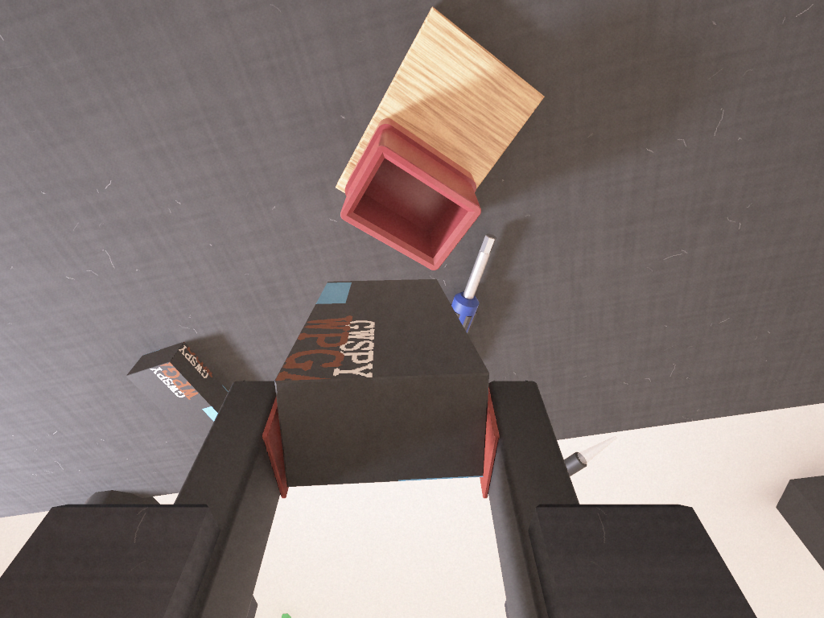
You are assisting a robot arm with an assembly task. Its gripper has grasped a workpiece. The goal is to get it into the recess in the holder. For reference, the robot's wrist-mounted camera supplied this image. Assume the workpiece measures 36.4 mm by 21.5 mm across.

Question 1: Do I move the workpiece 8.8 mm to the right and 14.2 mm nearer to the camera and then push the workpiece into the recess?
Not yet. Tilt the workpiece's back end 2.7° to the left and 17.7° further from the camera, pivoting on its leading end. Roll it 32.4° clockwise, as seen from its back end. Then make that move, and slide it straight in.
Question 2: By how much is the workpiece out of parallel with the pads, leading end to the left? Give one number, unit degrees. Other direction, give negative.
+3.6
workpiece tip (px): (383, 310)
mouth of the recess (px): (410, 213)
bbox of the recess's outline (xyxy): [352, 159, 468, 260]
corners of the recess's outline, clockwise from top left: (384, 159), (468, 213), (433, 260), (352, 214)
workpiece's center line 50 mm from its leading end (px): (384, 376)
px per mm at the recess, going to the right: 2.3
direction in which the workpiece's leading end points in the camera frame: [-0.06, -0.30, 0.95]
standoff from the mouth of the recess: 53.3 mm
